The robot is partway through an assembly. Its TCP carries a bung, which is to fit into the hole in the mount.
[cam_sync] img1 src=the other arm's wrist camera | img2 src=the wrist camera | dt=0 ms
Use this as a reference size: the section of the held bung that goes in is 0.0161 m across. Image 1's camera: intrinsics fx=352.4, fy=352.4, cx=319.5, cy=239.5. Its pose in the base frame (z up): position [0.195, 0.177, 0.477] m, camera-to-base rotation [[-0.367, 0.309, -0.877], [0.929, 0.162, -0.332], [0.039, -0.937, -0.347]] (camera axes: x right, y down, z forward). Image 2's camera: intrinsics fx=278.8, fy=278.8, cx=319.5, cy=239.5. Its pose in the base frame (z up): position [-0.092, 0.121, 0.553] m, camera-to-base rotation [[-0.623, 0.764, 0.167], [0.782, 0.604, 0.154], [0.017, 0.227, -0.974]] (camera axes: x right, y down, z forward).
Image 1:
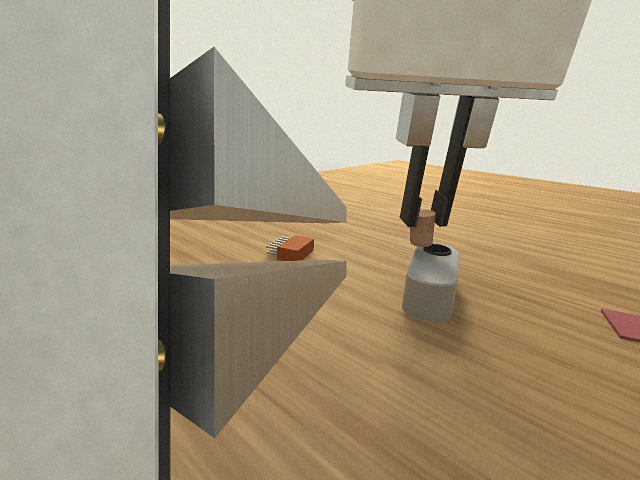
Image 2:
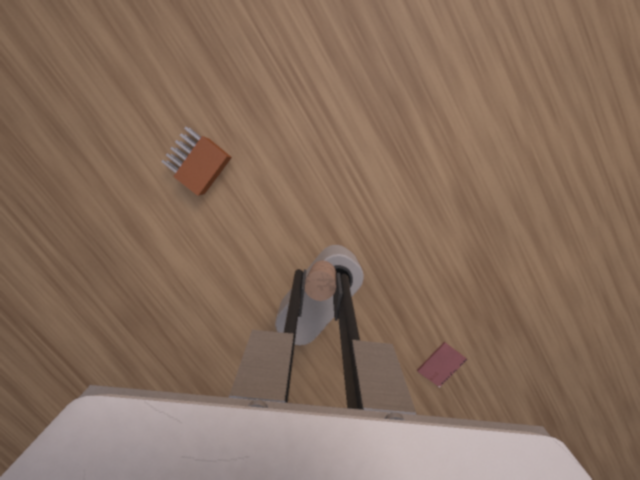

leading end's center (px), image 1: [421, 242]
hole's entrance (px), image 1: [437, 248]
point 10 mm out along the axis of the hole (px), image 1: [439, 235]
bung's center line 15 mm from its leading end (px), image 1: [422, 222]
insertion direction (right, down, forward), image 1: [-0.04, 0.94, 0.35]
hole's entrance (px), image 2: [338, 280]
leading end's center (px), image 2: [322, 272]
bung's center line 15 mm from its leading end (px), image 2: [321, 281]
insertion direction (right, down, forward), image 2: [-0.02, -0.23, 0.97]
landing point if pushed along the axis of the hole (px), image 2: [322, 270]
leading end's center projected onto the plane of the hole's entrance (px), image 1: [420, 246]
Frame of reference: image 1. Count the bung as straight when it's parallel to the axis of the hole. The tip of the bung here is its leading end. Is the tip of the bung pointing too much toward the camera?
No
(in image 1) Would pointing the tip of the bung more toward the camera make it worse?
No
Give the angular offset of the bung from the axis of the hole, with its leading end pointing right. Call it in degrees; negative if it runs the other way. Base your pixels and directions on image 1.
5
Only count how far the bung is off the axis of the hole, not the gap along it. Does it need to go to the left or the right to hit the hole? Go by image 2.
right
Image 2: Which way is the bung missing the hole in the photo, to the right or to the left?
It's missing it to the left.
